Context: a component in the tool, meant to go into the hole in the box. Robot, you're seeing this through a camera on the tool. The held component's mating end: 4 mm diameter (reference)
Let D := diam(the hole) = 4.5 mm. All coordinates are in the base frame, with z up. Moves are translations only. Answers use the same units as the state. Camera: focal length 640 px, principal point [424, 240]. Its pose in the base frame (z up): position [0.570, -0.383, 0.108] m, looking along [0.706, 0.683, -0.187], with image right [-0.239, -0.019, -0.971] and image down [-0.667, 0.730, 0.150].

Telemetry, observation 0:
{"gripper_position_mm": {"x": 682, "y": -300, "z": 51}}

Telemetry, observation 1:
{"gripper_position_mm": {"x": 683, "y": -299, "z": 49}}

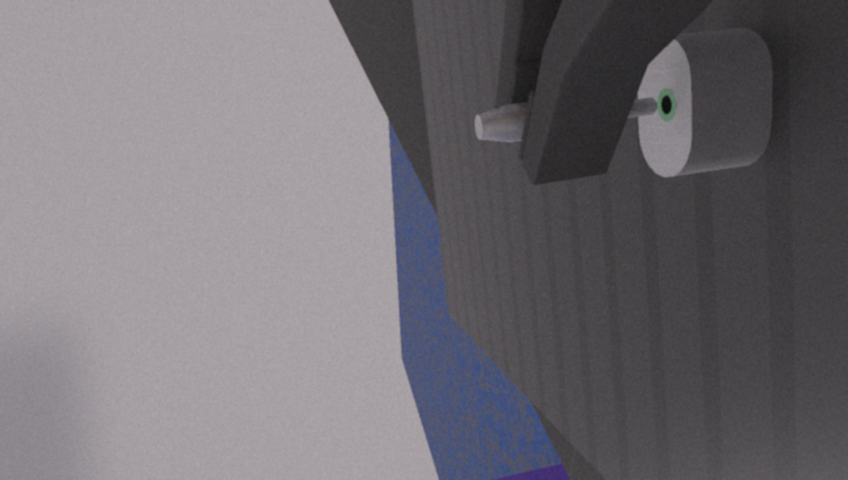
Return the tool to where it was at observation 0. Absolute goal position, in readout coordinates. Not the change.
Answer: {"x": 682, "y": -300, "z": 51}
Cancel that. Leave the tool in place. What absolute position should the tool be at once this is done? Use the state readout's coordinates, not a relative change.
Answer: {"x": 683, "y": -299, "z": 49}
